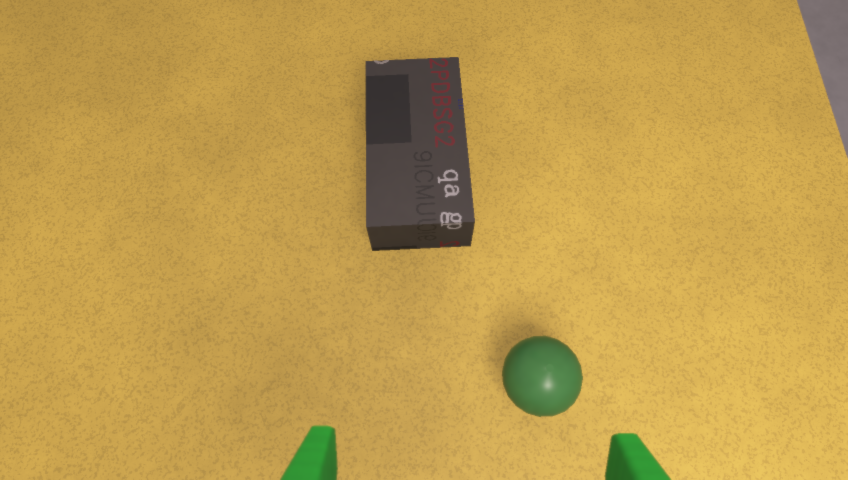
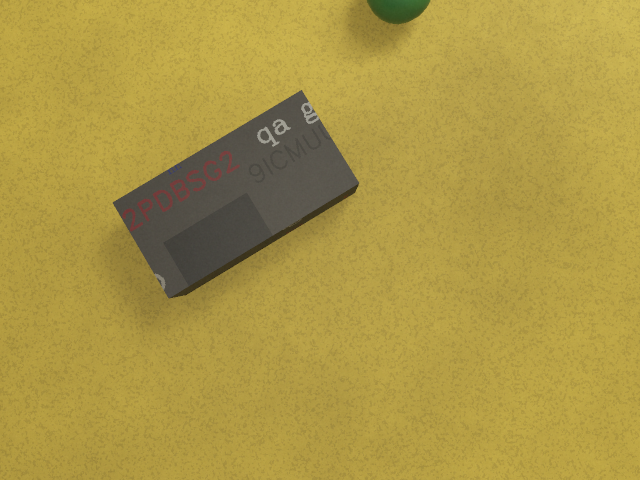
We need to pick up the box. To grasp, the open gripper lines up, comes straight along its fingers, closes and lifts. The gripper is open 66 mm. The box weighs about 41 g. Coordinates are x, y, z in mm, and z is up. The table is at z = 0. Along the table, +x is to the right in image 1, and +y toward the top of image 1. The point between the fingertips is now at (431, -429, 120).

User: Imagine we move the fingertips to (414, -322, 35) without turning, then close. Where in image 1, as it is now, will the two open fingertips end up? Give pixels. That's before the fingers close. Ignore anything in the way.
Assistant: (345, 217) and (483, 220)

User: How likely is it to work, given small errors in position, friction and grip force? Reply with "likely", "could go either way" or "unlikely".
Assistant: unlikely

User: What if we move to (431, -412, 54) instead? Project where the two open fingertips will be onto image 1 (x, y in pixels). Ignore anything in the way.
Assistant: (368, 409) and (545, 413)

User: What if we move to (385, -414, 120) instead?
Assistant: (163, 388) and (419, 394)

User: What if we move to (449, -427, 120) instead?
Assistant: (408, 441) and (678, 447)

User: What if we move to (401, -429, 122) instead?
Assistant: (212, 449) and (483, 456)

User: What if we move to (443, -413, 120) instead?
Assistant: (386, 381) and (644, 387)
